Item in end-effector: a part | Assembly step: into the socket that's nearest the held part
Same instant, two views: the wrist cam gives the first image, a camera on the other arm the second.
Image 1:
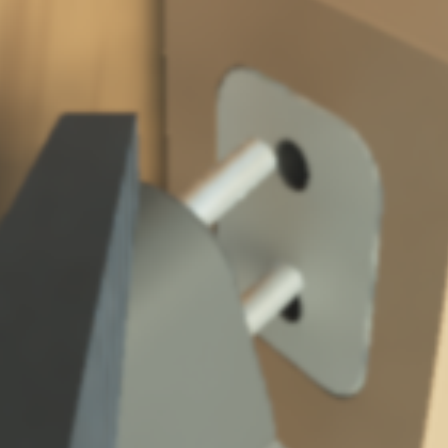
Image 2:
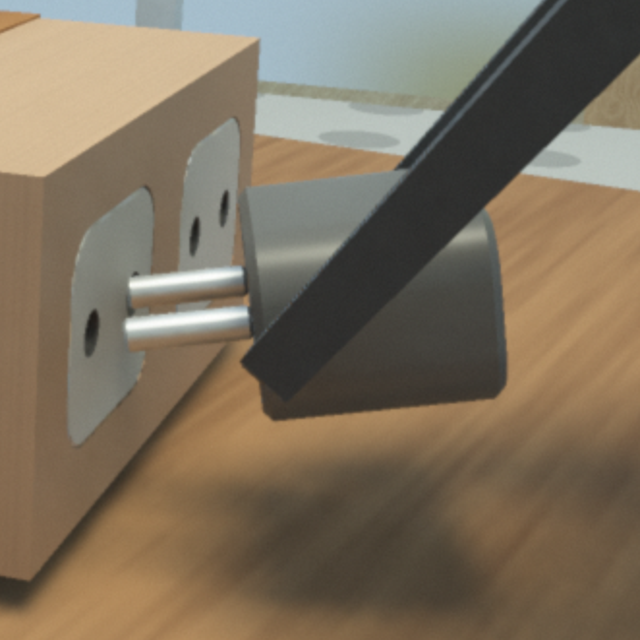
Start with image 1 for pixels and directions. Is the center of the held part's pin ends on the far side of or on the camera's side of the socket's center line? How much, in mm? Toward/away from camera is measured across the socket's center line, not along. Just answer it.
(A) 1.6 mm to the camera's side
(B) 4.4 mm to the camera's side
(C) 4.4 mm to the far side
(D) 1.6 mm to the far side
B

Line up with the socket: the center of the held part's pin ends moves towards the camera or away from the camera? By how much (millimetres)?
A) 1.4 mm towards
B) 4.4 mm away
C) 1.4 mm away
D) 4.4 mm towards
B

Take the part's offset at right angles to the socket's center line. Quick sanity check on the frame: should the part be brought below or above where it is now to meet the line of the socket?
Below

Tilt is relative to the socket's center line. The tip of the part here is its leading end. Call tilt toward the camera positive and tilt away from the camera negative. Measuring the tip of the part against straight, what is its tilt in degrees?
+2°

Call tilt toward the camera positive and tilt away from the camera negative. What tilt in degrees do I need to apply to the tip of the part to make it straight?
-2°
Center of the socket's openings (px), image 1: x=288, y=234
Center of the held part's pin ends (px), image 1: x=278, y=215
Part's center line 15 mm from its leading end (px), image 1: x=188, y=295
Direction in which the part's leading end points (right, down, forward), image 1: [0.67, -0.65, 0.36]
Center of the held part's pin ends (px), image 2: x=126, y=313
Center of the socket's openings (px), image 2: x=113, y=313
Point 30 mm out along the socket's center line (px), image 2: x=331, y=343
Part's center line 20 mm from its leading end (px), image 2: x=277, y=297
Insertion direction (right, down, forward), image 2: [-0.95, -0.12, 0.30]
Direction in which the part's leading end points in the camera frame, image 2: [-0.99, 0.11, 0.08]
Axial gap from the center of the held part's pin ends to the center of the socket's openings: 3.2 mm
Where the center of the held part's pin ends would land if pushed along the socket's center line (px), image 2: x=103, y=310
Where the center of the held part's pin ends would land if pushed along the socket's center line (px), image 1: x=299, y=206

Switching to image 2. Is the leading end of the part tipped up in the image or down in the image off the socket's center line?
Down

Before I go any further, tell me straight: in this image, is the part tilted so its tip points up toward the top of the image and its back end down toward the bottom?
No
